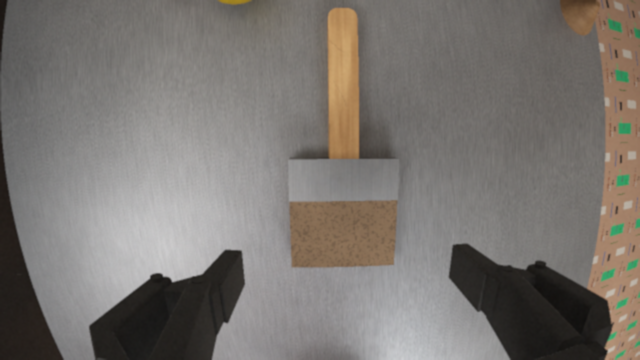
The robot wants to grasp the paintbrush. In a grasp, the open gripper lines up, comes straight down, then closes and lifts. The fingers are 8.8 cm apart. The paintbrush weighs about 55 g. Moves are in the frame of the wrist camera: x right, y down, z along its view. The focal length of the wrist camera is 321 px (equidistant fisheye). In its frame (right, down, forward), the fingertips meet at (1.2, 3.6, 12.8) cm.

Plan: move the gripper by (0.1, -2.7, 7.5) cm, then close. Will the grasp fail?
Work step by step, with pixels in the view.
Open fingertips: (272, 194) and (408, 192)
Their height above the table: 0.7 cm
Way in: clear.
The fingers overlap it by 0.6 cm from their tips.
Width at the pads: 6.7 cm
Once gripped, the pads press on it head-on.
Weight: about 55 g
Center of mass: (343, 172), 1.5 cm horizontally from the middle of where it's gripped
The pads can hold that.
Answer: No
